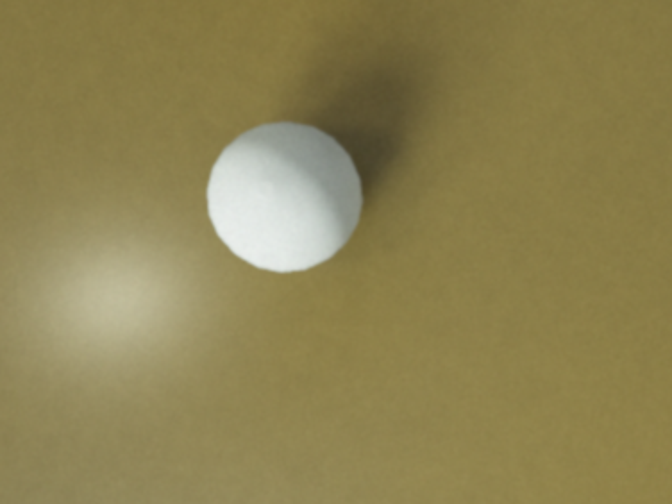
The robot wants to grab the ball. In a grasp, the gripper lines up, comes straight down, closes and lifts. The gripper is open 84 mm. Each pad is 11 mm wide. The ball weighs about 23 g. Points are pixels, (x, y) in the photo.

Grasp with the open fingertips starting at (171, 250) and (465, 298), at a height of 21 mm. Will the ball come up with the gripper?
No
